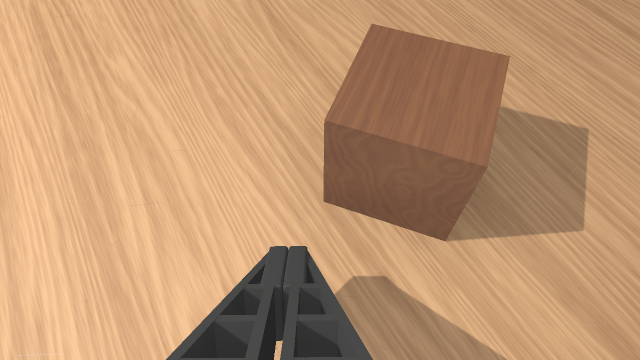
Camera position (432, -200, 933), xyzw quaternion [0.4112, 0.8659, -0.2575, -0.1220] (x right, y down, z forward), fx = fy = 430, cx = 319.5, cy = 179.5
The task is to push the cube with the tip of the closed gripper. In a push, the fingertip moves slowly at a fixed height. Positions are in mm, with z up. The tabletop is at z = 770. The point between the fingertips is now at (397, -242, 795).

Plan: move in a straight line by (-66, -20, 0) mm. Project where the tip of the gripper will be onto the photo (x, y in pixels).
(358, 125)

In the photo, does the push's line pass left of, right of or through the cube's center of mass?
Left of it

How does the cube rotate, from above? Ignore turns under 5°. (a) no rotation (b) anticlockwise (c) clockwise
c

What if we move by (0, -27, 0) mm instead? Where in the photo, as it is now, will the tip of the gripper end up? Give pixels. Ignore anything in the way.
(232, 224)
